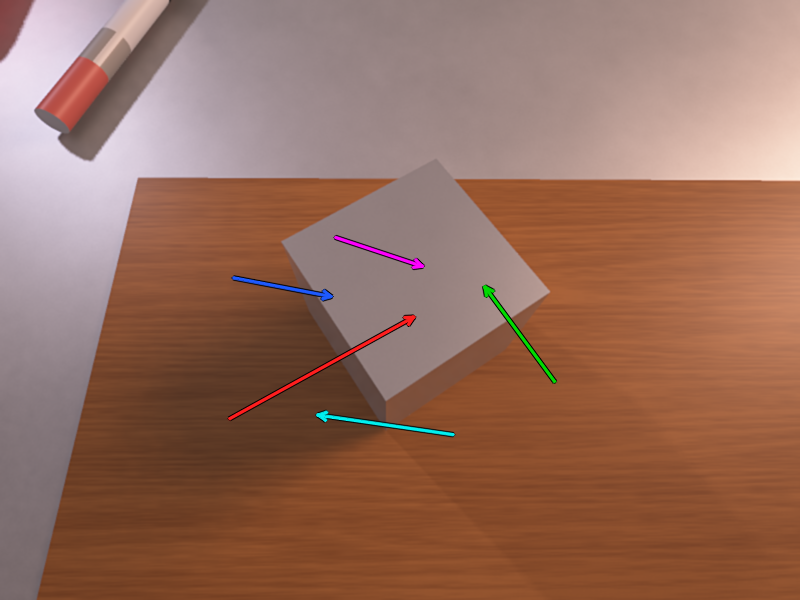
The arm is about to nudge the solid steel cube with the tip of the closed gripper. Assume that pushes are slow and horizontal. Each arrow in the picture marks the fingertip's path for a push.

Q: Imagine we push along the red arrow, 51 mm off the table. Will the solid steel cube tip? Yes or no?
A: No
